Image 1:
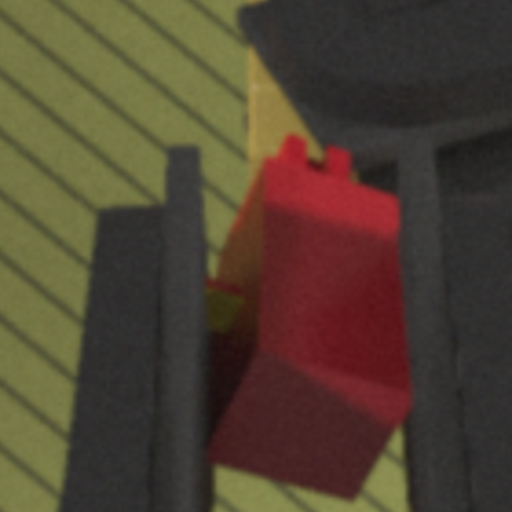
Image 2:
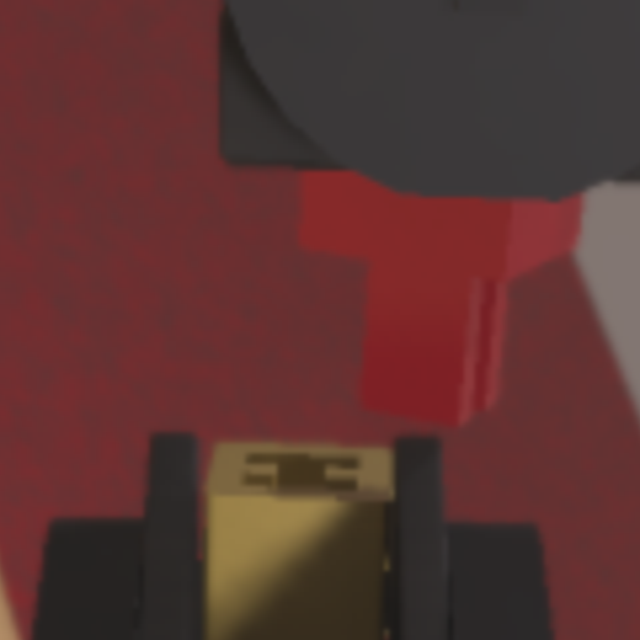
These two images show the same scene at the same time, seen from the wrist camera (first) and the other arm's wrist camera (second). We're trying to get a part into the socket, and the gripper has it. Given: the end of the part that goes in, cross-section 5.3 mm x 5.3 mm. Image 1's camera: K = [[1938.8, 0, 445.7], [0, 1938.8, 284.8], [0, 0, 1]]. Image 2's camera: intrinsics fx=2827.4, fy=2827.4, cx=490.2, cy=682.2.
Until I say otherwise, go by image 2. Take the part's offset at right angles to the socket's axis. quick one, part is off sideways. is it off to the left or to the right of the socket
to the right

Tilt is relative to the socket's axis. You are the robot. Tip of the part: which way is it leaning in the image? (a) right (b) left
b

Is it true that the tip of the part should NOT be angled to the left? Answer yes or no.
yes
